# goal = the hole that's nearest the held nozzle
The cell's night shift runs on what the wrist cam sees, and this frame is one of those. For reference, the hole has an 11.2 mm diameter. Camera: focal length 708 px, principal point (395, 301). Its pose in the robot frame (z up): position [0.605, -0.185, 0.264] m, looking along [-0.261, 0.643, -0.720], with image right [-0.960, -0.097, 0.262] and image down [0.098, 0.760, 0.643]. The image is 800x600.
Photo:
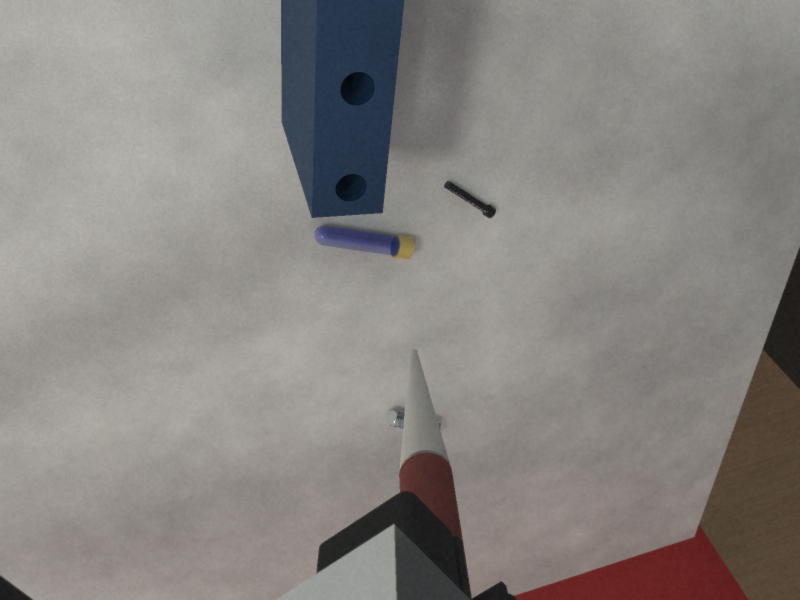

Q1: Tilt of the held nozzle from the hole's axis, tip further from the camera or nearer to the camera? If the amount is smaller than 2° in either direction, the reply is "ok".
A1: further
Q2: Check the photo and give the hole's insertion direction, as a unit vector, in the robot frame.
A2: [0.00, 0.00, -1.00]
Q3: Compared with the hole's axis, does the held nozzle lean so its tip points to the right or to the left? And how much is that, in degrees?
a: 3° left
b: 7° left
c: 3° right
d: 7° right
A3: d
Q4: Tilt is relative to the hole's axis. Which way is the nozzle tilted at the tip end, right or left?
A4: Right
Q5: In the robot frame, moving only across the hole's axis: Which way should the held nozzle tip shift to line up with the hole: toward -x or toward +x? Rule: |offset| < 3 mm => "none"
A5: none
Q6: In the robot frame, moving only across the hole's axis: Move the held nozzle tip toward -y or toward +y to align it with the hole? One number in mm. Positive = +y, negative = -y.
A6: -0.4
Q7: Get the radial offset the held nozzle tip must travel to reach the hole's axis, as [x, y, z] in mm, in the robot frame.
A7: [-1.1, -0.4, 0.0]
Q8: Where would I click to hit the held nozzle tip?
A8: (413, 352)
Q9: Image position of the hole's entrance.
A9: (351, 187)
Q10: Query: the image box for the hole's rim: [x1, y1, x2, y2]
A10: [335, 173, 366, 201]
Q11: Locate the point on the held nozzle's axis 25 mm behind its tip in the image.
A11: (418, 402)
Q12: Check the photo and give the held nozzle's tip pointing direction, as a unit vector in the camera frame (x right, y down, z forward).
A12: [-0.02, -0.40, 0.92]
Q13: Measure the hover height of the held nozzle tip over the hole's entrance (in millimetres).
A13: 81.7
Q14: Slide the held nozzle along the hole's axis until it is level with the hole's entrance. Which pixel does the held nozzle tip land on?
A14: (347, 189)
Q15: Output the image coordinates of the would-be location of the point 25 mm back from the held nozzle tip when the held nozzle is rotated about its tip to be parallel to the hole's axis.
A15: (442, 425)
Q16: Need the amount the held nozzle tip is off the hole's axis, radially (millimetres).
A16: 1.2
